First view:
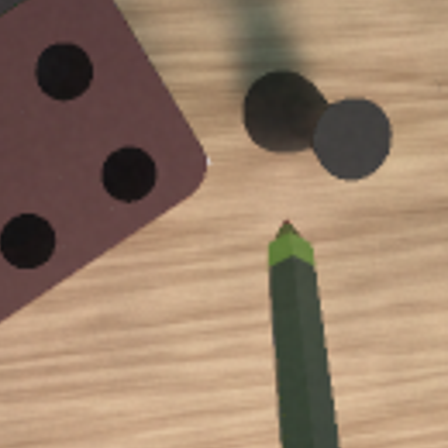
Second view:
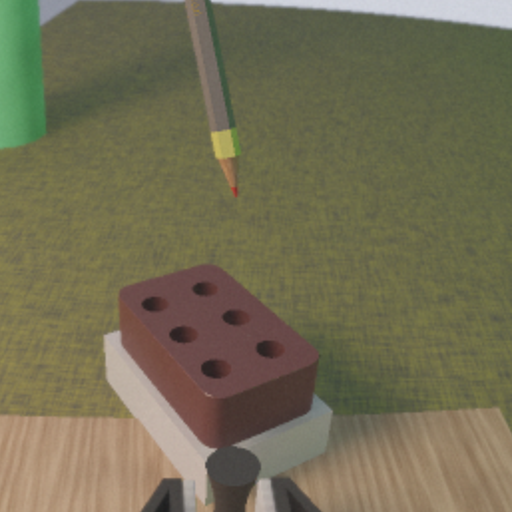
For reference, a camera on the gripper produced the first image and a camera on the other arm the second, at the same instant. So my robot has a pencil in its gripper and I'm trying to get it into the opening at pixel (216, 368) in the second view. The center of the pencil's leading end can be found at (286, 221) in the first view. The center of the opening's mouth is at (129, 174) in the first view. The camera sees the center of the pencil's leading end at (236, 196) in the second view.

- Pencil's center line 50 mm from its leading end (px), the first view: (301, 369)
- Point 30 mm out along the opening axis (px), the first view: (163, 199)
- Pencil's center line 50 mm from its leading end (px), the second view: (205, 40)
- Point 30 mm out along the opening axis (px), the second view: (218, 303)
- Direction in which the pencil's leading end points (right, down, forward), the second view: [0.20, 0.95, 0.24]
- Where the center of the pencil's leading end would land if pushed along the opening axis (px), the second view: (226, 384)
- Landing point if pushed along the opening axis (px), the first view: (171, 154)

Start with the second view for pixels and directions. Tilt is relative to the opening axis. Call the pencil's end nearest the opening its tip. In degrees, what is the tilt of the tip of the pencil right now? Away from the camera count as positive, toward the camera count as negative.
-15°

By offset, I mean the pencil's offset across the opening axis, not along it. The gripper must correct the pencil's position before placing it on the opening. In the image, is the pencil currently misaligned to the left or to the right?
To the right

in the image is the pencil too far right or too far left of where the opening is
too far right

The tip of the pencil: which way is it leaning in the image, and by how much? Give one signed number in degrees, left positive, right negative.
-13°

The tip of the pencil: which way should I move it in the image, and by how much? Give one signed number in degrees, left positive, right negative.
13°

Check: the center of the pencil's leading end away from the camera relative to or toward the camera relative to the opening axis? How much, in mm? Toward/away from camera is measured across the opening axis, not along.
Toward, 9.1 mm

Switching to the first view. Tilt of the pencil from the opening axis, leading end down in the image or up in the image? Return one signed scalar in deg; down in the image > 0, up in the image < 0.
-12

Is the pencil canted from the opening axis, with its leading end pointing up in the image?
Yes
